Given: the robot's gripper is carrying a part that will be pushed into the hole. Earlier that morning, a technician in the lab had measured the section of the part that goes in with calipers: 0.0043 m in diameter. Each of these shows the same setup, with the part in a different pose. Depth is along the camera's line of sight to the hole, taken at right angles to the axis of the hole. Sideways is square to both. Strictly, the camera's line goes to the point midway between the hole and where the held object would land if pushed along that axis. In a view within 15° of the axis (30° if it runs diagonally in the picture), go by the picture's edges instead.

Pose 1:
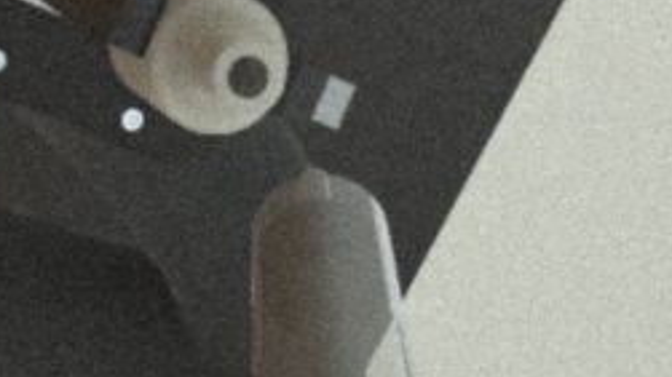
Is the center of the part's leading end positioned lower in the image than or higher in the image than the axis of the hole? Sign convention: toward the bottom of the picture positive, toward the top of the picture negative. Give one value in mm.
7.6

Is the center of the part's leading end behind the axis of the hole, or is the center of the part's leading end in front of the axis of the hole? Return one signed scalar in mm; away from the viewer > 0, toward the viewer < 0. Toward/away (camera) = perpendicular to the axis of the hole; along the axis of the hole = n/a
5.1

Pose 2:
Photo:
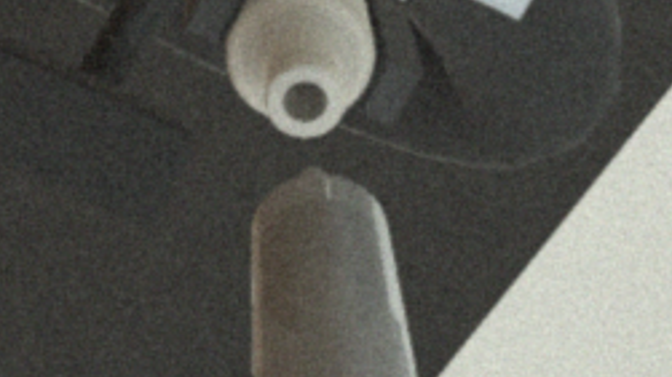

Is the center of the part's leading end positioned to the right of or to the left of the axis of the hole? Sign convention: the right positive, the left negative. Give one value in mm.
0.0

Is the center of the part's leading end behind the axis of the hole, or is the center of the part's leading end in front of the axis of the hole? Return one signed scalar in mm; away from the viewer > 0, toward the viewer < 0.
0.0

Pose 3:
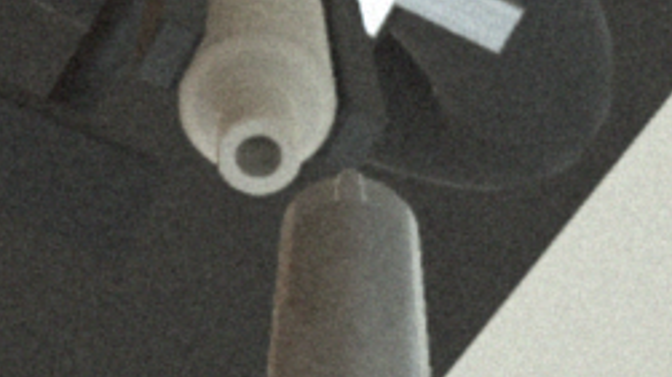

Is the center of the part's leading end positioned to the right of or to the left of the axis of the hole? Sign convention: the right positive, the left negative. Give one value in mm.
11.5

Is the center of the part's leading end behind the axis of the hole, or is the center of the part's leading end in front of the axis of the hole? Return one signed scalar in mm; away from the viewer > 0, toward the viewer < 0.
-0.4

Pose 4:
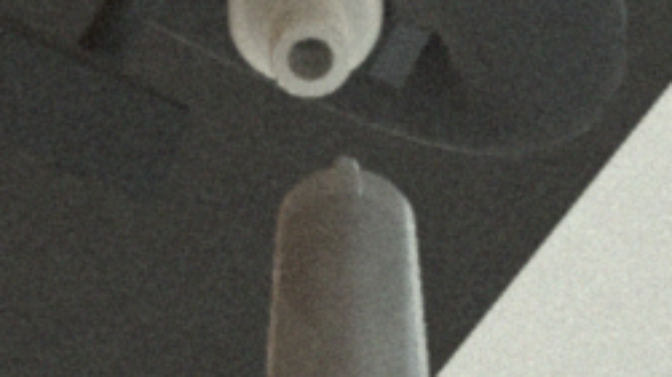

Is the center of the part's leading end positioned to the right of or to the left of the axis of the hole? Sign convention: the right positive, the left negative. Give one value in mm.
2.5

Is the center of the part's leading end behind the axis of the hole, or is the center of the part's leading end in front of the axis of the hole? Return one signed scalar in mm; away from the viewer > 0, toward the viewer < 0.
7.7

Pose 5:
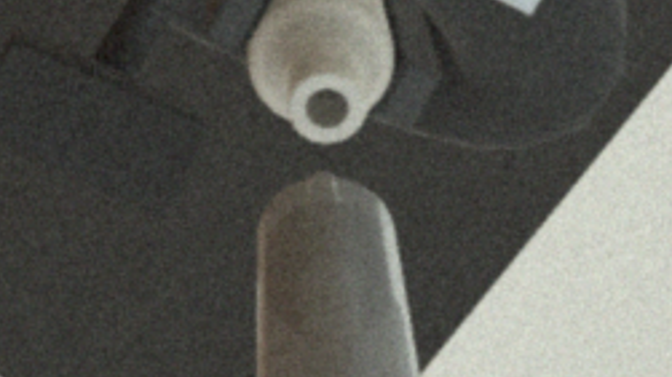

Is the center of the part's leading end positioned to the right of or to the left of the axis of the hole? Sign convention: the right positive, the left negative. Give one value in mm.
-2.0

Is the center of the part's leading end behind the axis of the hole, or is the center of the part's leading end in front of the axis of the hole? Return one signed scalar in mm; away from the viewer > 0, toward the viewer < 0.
-3.0

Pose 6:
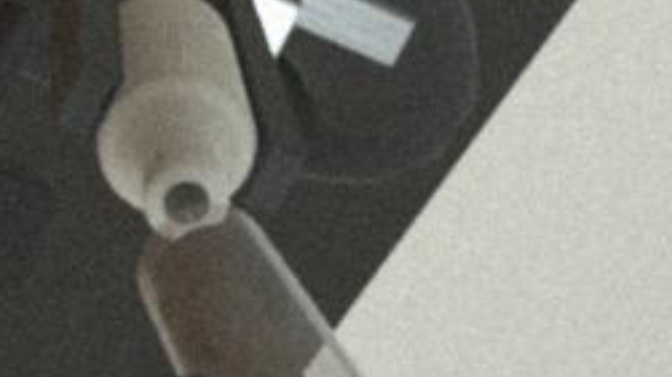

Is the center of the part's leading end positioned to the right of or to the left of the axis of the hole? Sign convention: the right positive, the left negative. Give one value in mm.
-1.3

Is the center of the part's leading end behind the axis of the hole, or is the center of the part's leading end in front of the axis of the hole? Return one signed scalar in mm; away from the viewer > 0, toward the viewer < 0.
-1.1

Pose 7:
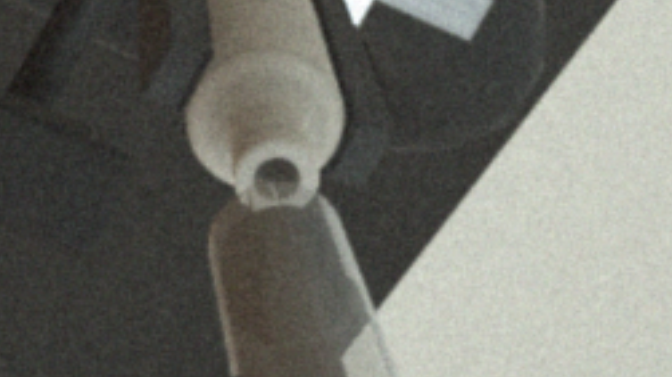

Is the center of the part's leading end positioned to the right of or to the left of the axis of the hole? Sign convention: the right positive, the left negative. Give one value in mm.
-2.4

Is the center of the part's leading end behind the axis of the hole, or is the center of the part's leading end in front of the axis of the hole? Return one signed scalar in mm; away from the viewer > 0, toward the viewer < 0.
-3.5

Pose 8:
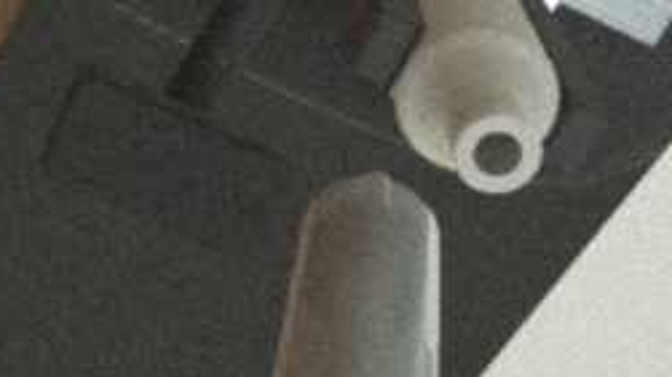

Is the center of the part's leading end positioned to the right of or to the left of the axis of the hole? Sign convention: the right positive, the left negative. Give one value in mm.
-15.9
